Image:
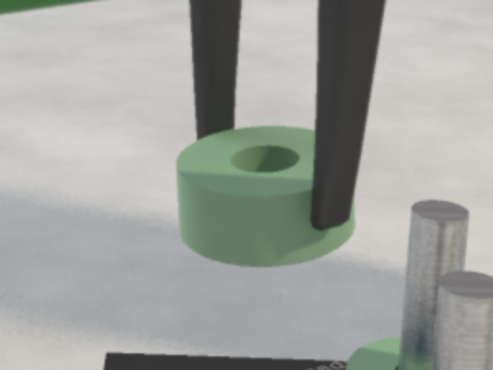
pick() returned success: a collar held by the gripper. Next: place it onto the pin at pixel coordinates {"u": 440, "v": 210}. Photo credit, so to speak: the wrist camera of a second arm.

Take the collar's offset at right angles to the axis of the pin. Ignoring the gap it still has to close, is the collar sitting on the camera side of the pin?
Yes
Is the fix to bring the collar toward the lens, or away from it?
Away from the lens, 25 mm.
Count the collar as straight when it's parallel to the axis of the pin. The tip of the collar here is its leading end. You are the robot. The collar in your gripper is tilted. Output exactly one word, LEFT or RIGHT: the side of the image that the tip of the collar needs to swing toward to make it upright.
LEFT
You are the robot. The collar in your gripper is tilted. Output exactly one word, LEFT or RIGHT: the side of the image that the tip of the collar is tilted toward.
RIGHT
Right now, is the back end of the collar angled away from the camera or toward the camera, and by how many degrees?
Toward the camera, 4 degrees
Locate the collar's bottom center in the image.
(267, 226)
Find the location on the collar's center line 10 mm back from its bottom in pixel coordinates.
(265, 177)
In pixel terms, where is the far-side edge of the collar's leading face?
(274, 189)
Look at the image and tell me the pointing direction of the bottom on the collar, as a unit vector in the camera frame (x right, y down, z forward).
[0.03, 0.98, 0.21]
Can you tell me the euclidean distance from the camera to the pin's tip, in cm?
30.2 cm
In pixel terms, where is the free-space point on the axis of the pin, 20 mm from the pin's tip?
(448, 117)
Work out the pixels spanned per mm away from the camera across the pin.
1.8
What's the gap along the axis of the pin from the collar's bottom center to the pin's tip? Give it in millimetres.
3 mm
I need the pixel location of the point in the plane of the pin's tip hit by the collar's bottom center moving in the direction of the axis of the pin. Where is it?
(266, 242)
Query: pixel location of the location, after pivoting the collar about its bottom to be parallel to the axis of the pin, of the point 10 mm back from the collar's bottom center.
(270, 176)
